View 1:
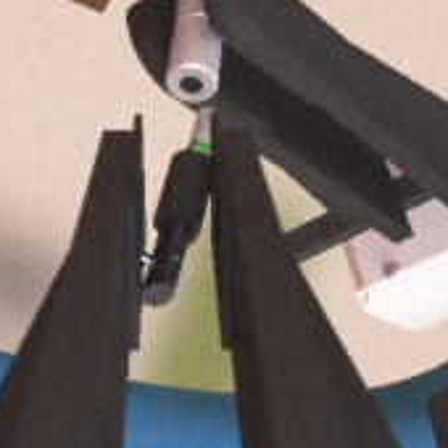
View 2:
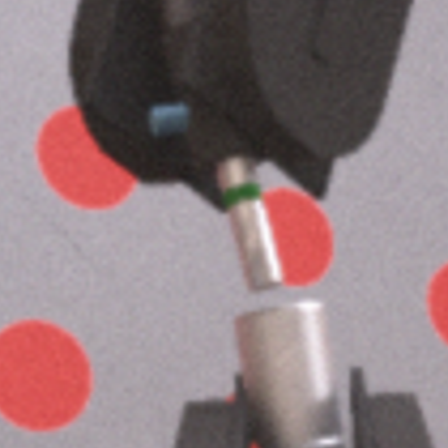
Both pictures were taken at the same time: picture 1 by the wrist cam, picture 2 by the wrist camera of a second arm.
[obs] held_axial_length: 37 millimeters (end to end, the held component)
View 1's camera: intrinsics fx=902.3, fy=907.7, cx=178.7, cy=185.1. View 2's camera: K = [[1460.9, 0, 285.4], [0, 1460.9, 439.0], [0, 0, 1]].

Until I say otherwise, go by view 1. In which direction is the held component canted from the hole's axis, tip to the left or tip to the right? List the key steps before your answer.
Tip at [207, 114]
30 mm back along its center line: [168, 254]
If it were straight, that would be at [191, 257]
The difference has a component of 23.2 px to the left
At about 6.72 px/mm, that's 23.2 / 6.72 = 3.5 mm
Its back end leans asin(3.5 / 30) = 7° that way, so its tip points to the right
Answer: Right
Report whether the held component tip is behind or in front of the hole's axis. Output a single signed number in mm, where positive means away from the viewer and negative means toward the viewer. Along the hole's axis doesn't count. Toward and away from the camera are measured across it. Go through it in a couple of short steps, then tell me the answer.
View 1: tip at [207, 114], hole at [191, 85]
View 2: tip at [266, 287], hole at [277, 310]
Let g be the gap along the axis, d the offset away from view 1's camera, and s the offset to the right in view 1
s ≈ 3.3 mm
In view 1 it looks 4.5 mm out along the axis: 0.68 g + 0.73 d - 0.01 s = 4.5
In view 2 it looks 2.2 mm out along the axis: 1.0 g + 0.06 d + 0.06 s = 2.2
Solving: g = 1.7 mm, d = 4.6 mm
Answer: 4.6
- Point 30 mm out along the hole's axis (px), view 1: [172, 226]
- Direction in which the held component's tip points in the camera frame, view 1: [0.21, -0.74, 0.64]
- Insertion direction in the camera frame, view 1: [0.10, -0.75, 0.65]
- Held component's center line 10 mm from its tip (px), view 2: [239, 182]
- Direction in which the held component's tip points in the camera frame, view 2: [0.24, 0.97, -0.07]
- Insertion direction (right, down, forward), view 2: [0.16, 0.99, 0.01]
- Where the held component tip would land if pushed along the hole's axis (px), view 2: [269, 306]
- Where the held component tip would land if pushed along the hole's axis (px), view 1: [208, 107]
